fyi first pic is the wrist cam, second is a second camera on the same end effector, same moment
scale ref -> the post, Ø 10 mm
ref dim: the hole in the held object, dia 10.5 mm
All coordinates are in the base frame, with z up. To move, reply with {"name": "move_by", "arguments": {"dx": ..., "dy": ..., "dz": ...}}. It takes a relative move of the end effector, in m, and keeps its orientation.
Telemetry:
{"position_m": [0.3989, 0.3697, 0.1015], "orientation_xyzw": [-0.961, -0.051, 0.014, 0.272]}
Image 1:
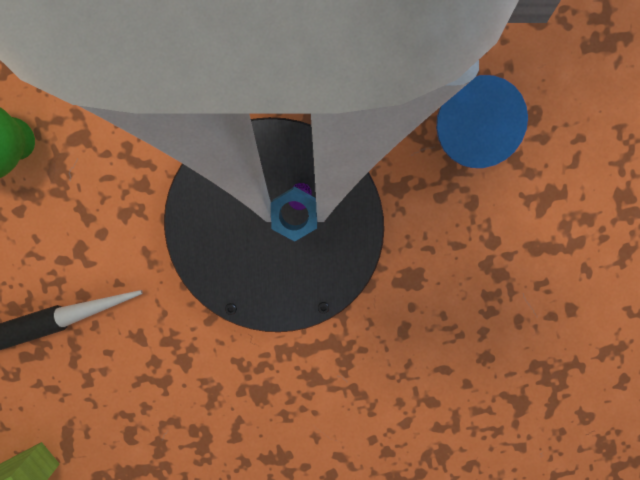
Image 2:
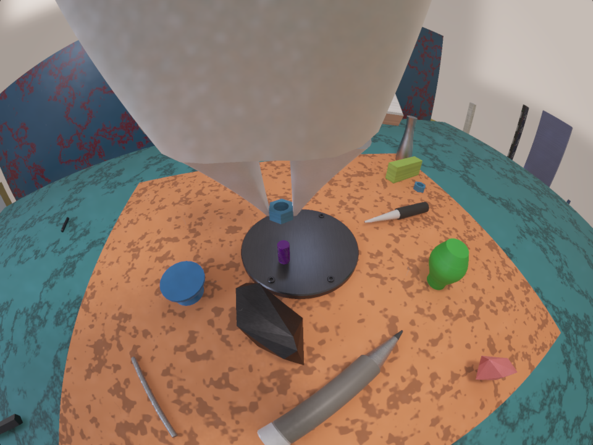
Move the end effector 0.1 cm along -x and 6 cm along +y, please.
{"name": "move_by", "arguments": {"dx": -0.0010, "dy": 0.0600, "dz": 0.0000}}

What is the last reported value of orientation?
[-0.961, -0.051, 0.014, 0.272]
